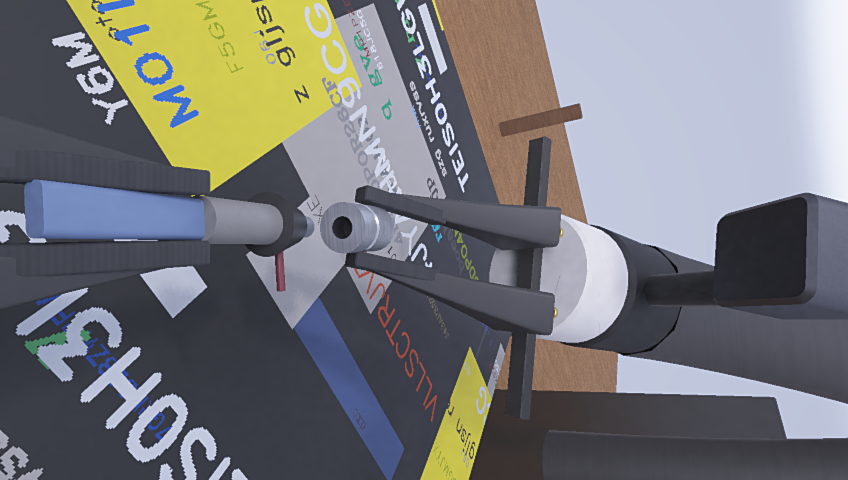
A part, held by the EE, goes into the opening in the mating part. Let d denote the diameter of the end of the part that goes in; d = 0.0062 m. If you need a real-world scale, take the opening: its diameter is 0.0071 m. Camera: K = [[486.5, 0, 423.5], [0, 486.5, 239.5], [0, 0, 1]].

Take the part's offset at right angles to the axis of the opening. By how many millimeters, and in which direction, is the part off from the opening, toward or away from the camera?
6 mm away from the camera

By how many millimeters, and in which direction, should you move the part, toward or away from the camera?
6 mm toward the camera

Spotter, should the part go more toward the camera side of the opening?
Yes
